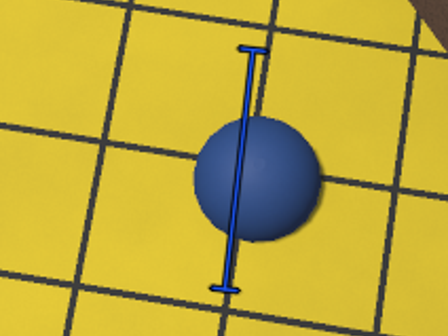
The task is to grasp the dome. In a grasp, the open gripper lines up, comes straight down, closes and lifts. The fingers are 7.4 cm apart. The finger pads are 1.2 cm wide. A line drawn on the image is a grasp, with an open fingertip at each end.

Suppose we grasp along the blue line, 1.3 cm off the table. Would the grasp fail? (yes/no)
yes
